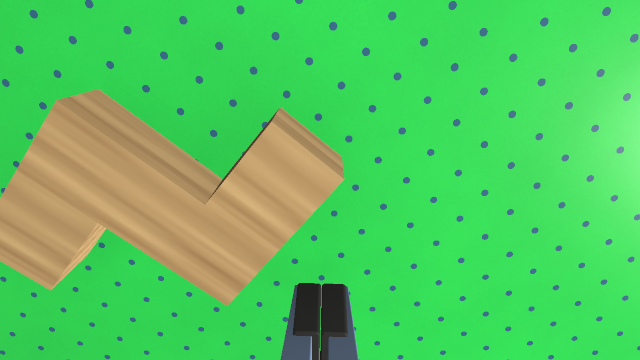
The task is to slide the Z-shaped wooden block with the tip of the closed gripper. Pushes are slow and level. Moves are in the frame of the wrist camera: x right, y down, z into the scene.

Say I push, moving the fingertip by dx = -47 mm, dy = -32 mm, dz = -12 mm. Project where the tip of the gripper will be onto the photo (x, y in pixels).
(184, 217)

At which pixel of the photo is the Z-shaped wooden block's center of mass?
(164, 199)

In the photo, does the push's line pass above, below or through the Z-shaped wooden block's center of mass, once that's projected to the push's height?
Through it

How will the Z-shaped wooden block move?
It slides along with almost no turn.
